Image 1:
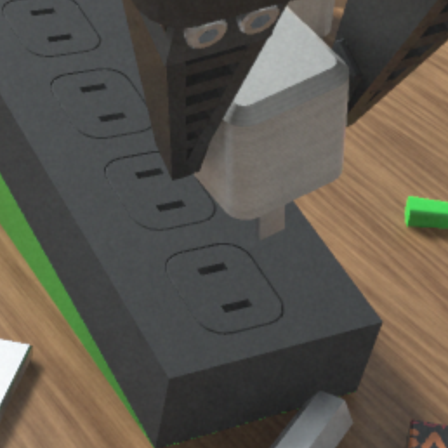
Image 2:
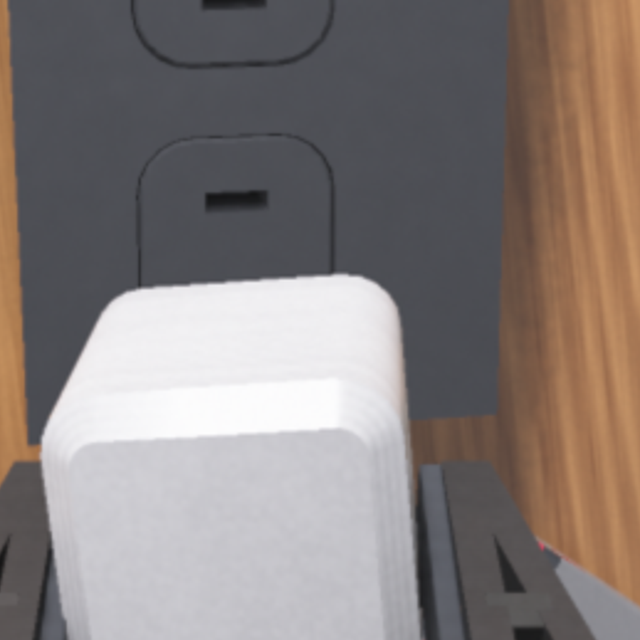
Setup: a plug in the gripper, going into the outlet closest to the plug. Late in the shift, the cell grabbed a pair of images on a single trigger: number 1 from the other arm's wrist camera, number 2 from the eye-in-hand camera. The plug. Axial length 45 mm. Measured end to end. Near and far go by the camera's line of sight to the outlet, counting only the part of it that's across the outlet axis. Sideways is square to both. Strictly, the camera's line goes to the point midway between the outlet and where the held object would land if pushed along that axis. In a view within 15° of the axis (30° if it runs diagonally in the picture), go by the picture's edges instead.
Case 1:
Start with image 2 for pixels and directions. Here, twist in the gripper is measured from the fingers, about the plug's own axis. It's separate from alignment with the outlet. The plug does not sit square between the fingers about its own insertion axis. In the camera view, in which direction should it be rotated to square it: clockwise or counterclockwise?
Clockwise
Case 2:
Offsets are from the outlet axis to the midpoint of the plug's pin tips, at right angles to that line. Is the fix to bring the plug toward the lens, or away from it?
Toward the lens, 4 mm.
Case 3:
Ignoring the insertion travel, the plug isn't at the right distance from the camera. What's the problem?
It's too far from the camera.
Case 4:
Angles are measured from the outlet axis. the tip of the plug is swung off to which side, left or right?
right
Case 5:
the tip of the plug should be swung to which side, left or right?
left
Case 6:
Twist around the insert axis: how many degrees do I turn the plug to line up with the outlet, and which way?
5°, clockwise
